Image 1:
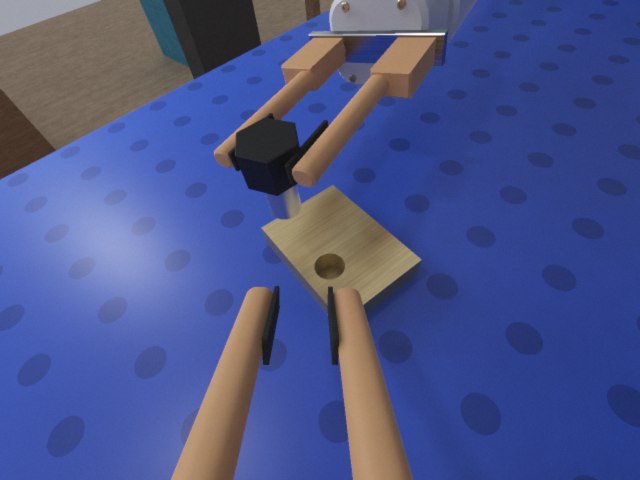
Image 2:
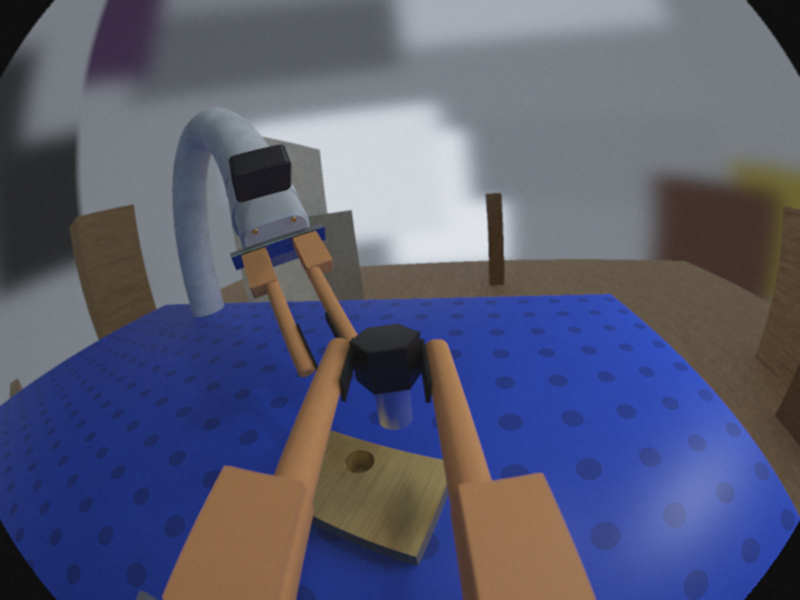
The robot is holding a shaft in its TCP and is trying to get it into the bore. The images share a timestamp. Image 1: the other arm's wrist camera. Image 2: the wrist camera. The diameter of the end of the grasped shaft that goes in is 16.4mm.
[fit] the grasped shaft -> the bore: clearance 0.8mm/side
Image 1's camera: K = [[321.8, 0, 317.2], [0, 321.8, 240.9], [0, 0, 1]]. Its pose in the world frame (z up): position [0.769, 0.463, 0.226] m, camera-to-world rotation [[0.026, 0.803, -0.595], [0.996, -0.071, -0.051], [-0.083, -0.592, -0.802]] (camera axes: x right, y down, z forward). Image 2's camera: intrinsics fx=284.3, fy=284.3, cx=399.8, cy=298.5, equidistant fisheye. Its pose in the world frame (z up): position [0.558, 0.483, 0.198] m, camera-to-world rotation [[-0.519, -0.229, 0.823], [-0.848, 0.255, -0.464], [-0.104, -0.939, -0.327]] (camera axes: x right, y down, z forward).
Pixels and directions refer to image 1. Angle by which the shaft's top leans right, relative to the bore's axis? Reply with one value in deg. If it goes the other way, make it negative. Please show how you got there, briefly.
Leading end at [286, 207]
30 mm back along its center line: [273, 164]
If it were straight, that would be at [275, 162]
The difference has a component of 2.1 px left
At about 2.21 px/mm, that's 2.1 / 2.21 = 1.0 mm
Its top leans asin(1.0 / 30) = 2° that way, so its leading end points right
=> -2
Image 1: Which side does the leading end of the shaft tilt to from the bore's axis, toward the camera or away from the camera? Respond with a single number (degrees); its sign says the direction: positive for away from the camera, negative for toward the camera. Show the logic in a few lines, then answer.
Leading end at [286, 207]
30 mm back along its center line: [273, 164]
If it were straight, that would be at [275, 162]
The difference has a component of 1.6 px toward the camera
At about 1.43 px/mm, that's 1.6 / 1.43 = 1.1 mm
Its top leans asin(1.1 / 30) = 2° that way, so its leading end points away from the camera
=> 2
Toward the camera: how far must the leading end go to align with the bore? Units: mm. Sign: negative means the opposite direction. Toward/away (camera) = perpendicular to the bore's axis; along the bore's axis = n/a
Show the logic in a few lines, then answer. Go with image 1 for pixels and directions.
Image 1: leading end at [286, 207], bore at [329, 266]
Image 2: leading end at [395, 418], bore at [359, 461]
Let g be the gap along the axis, d the offset away from image 1's camera, and s the offset to the right in image 1
s ≈ -18.2 mm
In image 1 it looks 33.1 mm out along the axis: 0.53 g + 0.84 d + 0.08 s = 33.1
In image 2 it looks 15.1 mm out along the axis: 0.65 g - 0.72 d - 0.25 s = 15.1
Solving: g = 36.4 mm, d = 18.2 mm
=> 18.2
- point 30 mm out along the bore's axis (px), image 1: [326, 235]
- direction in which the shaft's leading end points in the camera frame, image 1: [0.11, 0.56, 0.82]
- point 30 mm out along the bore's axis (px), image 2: [348, 426]
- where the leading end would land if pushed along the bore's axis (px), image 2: [403, 463]
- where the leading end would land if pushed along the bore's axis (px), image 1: [295, 247]
